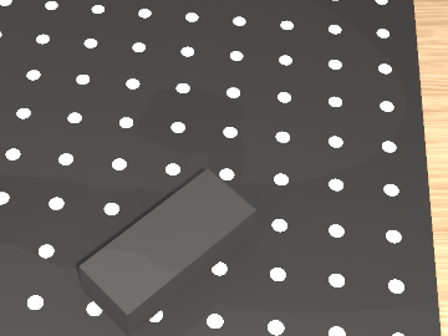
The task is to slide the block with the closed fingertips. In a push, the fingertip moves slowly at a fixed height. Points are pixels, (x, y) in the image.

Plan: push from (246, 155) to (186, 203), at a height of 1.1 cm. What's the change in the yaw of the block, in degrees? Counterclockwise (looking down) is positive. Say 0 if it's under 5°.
12

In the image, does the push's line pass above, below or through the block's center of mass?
Above it

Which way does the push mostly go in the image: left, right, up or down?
left
